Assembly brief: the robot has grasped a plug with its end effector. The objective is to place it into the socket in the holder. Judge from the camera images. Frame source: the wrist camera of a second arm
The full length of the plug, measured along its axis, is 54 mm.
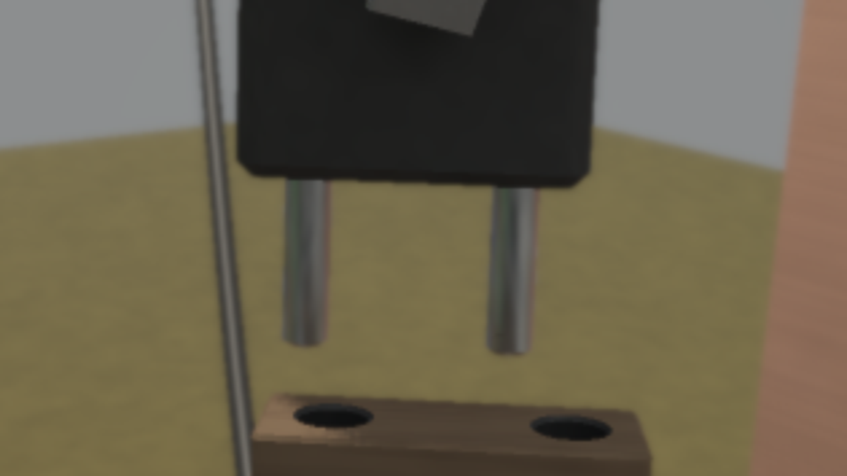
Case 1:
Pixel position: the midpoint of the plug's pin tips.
(406, 347)

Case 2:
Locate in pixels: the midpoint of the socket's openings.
(451, 421)

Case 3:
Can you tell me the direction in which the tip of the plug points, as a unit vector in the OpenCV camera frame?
[-0.03, 0.99, 0.16]

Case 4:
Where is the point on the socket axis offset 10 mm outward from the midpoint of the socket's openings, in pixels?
(456, 299)

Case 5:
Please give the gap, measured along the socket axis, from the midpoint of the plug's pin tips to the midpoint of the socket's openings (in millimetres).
0.4 mm

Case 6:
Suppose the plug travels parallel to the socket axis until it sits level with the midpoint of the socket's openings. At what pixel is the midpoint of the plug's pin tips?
(406, 351)

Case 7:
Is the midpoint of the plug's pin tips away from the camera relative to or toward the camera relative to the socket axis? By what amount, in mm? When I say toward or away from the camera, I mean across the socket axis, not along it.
Away, 20.4 mm

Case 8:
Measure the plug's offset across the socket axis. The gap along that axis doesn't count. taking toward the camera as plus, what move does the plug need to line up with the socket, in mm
+20.4 mm

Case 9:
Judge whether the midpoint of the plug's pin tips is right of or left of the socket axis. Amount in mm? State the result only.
Left, 4.1 mm

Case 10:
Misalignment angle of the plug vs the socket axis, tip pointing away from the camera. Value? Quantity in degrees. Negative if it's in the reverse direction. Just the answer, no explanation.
0

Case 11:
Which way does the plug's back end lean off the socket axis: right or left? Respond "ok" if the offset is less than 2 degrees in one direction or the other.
ok

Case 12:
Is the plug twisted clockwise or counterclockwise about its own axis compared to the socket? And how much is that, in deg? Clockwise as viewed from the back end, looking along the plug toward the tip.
Counterclockwise, 1 degree
